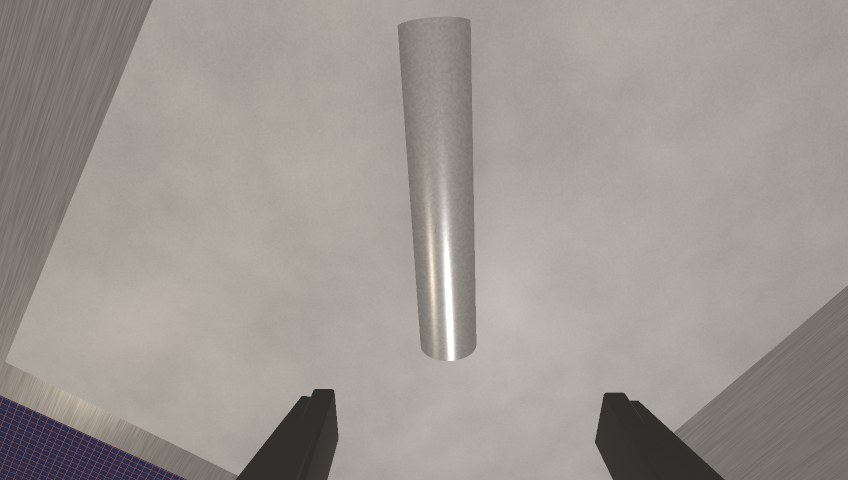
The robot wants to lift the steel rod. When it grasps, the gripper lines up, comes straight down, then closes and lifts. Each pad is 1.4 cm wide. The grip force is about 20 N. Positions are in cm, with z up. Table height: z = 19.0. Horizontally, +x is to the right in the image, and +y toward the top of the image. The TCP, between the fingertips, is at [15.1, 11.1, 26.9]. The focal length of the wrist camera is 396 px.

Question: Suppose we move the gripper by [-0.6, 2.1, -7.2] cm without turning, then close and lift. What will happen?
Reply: It's held firmly, and lifts cleanly.

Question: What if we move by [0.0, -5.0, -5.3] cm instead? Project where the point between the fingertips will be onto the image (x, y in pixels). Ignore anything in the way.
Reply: [451, 415]

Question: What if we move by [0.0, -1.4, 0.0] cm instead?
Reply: [465, 457]

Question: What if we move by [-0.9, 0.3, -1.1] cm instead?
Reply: [433, 377]
